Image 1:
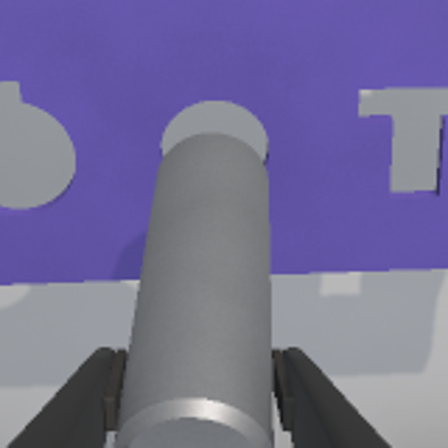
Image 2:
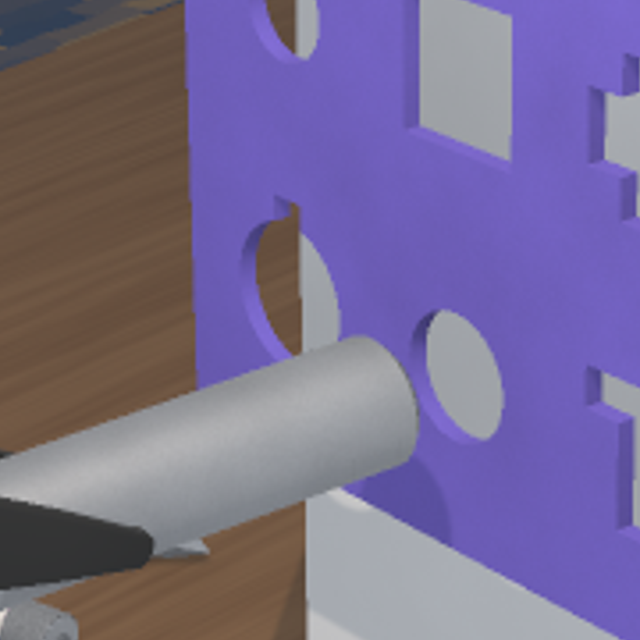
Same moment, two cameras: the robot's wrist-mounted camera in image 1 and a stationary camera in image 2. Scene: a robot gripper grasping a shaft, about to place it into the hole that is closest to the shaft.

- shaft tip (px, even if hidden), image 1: [212, 178]
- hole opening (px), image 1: [214, 150]
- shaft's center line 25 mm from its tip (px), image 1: [208, 236]
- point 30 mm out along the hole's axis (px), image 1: [216, 209]
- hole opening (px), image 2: [455, 377]
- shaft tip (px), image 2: [384, 397]
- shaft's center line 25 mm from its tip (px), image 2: [271, 438]
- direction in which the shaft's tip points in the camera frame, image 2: [0.89, -0.30, 0.34]
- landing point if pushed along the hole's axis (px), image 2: [453, 373]
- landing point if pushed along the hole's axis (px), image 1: [211, 148]

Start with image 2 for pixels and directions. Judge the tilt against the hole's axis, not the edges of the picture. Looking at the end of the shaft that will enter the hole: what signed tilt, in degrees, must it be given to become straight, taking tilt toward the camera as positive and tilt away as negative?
-3°

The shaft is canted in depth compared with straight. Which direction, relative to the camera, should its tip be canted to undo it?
Away from the camera

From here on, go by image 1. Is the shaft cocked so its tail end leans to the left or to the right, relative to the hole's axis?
left
